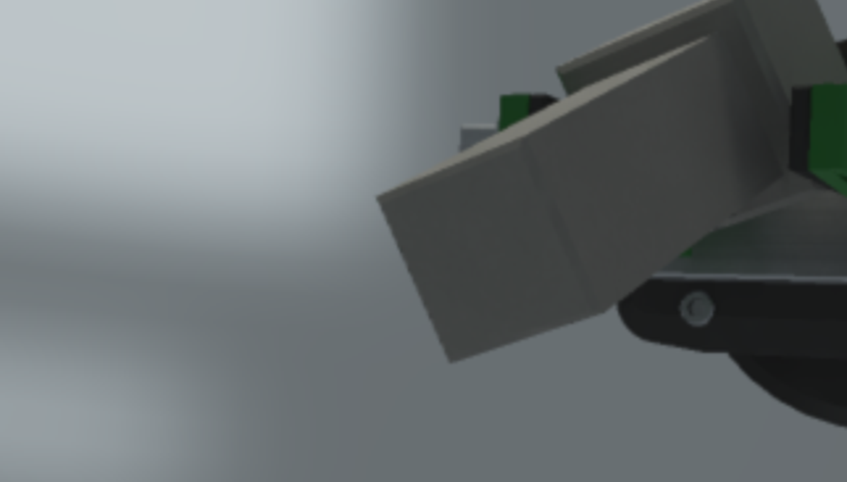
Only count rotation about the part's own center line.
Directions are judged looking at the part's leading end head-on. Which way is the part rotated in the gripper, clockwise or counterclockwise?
counterclockwise
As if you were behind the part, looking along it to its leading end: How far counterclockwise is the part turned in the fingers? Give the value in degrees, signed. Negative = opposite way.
-19.4
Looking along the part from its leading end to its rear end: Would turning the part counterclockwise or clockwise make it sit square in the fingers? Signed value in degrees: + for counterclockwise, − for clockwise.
-19.4
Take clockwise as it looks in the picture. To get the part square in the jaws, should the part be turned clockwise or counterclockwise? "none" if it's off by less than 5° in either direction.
clockwise
